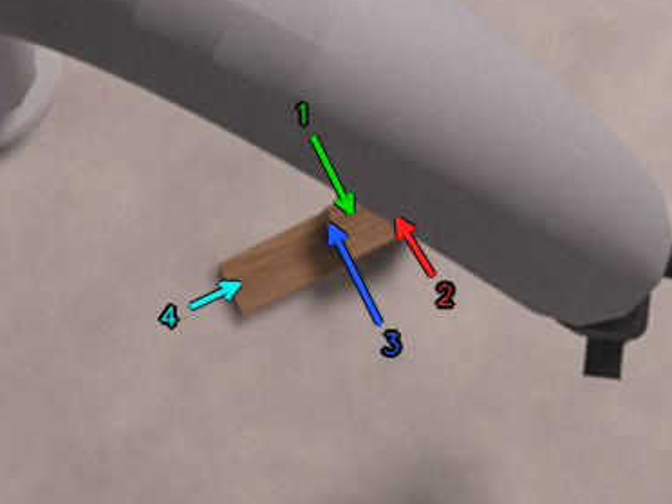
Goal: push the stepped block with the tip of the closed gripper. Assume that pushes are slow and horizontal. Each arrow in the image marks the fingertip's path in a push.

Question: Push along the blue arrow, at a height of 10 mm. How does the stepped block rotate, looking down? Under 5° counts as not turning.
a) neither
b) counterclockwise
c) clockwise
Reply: c
